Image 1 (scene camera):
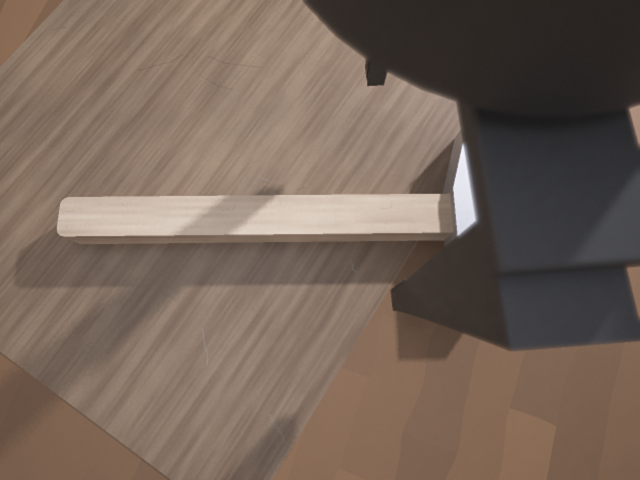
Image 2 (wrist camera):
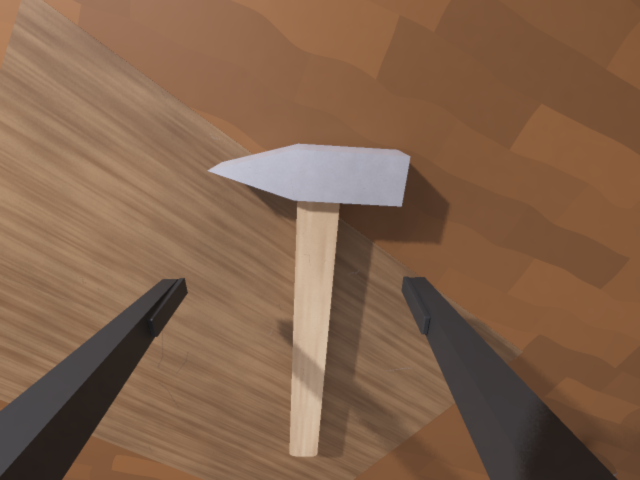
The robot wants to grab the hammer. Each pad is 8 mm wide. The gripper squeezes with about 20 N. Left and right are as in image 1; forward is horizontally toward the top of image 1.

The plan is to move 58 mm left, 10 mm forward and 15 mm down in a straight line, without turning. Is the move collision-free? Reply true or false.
true
